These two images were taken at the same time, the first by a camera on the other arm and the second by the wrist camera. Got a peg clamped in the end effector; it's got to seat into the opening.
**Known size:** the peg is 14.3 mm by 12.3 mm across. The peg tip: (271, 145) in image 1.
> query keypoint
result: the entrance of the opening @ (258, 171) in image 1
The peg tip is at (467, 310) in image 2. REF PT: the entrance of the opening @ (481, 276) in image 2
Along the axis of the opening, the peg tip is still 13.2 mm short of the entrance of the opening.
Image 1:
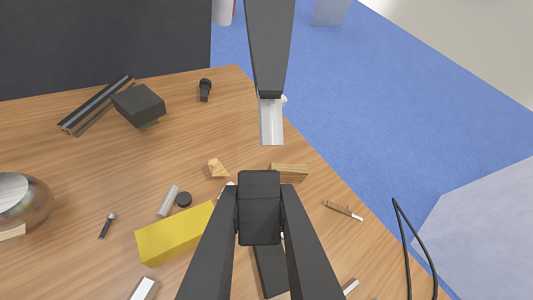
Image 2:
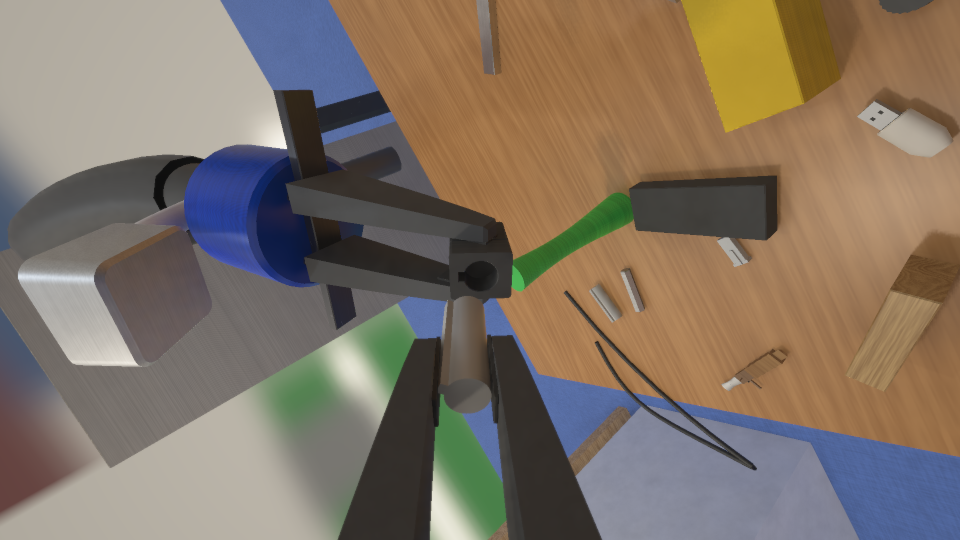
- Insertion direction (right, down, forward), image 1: [0.02, 1.00, -0.04]
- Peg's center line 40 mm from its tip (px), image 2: (467, 392)
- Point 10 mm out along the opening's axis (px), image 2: (482, 289)
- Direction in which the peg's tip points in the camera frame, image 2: [-0.05, -0.44, 0.90]
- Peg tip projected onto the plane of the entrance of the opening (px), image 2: (466, 291)
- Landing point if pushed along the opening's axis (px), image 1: (271, 171)

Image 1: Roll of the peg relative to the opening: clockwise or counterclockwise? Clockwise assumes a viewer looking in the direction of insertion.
Clockwise

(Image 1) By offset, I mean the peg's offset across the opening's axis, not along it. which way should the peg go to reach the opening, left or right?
left

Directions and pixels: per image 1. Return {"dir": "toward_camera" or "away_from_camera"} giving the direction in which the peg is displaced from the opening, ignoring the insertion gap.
{"dir": "toward_camera"}

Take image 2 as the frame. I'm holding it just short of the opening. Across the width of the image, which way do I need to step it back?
To the right.

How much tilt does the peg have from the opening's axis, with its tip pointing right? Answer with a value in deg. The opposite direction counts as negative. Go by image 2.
1.2
